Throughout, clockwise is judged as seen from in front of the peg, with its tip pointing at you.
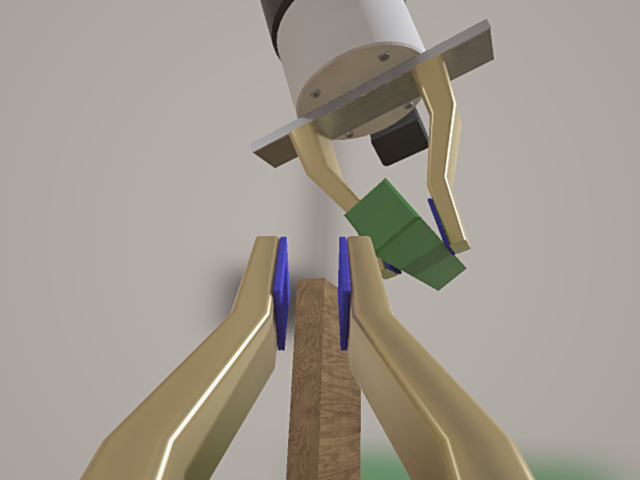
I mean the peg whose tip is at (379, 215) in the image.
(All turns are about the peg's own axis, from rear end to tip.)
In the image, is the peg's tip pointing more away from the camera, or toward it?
Toward

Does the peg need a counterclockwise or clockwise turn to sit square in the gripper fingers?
Clockwise
